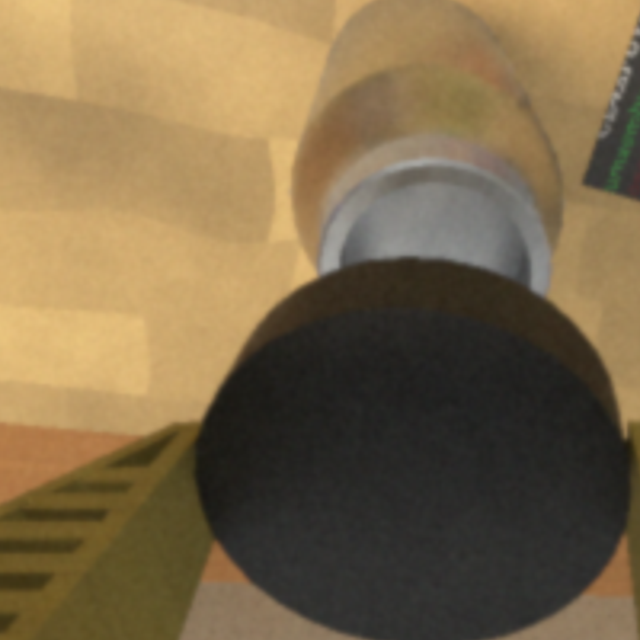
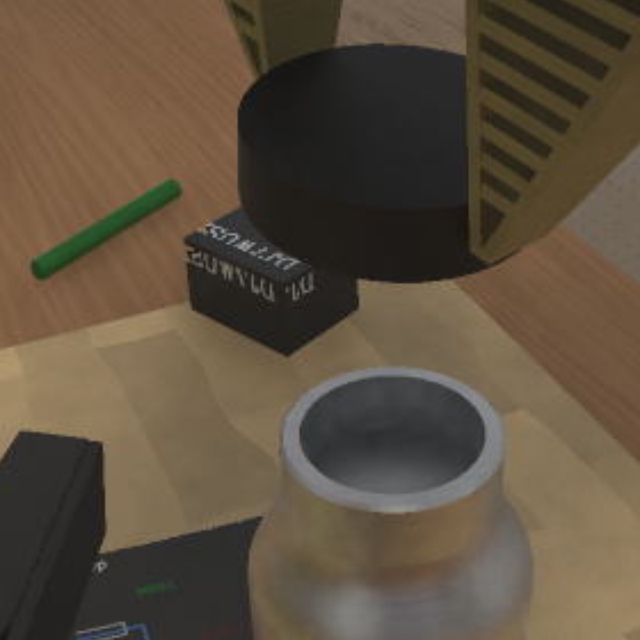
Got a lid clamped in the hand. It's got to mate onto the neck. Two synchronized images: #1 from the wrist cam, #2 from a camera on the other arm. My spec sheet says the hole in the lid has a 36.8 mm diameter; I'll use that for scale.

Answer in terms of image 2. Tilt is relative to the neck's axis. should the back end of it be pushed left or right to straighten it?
left
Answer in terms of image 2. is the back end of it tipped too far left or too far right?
right
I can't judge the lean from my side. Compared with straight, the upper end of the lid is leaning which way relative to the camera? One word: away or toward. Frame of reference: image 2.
toward
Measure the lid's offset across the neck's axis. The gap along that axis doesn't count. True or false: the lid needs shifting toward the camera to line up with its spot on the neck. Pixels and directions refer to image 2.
False
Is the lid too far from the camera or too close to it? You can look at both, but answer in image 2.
Too close to the camera, by 3.3 mm.
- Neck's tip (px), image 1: (437, 278)
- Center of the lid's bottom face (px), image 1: (428, 438)
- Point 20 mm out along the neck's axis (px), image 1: (442, 342)
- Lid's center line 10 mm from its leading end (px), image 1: (418, 497)
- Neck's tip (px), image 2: (392, 431)
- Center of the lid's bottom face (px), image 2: (392, 188)
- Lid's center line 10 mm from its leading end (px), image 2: (397, 123)
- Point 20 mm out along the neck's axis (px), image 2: (393, 326)
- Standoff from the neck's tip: 44.5 mm
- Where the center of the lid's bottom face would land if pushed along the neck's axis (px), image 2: (391, 445)
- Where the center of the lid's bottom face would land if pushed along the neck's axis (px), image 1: (419, 265)
